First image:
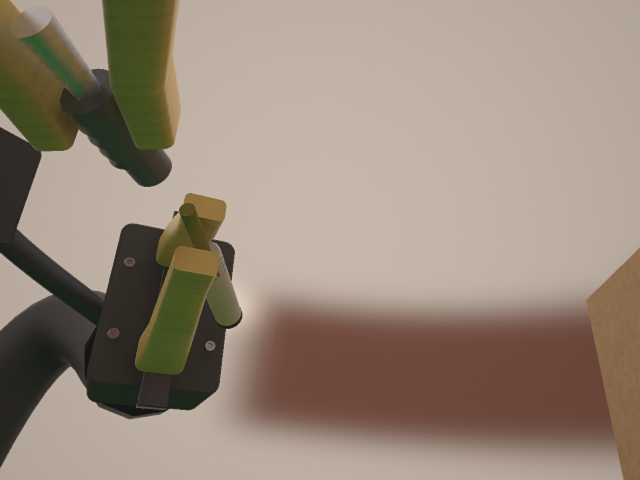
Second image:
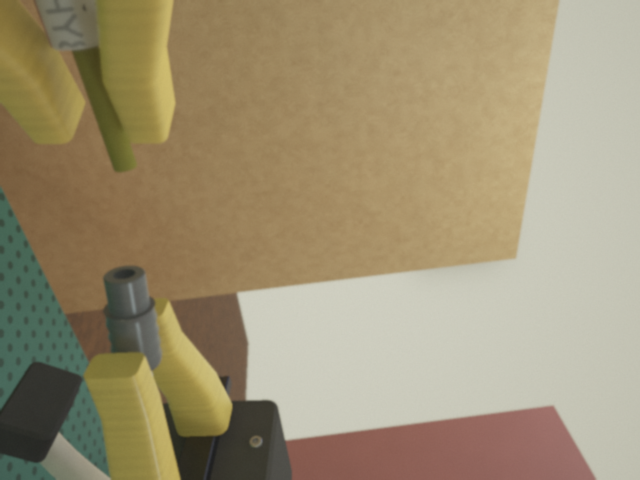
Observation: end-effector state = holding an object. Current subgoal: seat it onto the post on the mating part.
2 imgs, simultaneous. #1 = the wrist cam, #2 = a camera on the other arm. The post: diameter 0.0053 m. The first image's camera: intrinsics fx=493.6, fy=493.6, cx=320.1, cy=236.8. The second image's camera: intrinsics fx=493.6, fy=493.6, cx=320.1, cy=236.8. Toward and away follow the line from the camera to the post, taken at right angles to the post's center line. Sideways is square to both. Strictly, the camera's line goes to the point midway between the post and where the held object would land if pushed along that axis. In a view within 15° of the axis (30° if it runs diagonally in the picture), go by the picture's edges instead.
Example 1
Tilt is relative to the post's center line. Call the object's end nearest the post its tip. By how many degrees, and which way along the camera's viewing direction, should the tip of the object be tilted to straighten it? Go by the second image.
5° toward the camera

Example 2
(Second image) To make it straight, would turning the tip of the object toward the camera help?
Yes

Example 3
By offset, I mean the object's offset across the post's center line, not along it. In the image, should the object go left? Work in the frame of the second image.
No

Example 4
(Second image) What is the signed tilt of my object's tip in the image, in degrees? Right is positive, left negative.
10°

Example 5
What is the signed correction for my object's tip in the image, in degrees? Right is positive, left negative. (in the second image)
-10°

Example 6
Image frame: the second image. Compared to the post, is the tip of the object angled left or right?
Right.
